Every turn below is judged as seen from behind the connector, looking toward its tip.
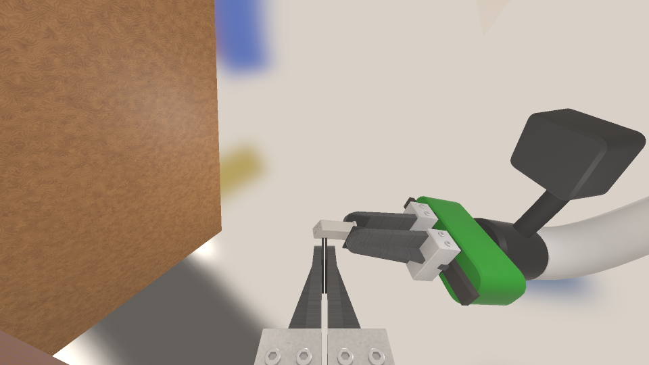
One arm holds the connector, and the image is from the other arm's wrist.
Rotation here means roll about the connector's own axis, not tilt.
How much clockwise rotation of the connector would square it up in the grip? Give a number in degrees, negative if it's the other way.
15
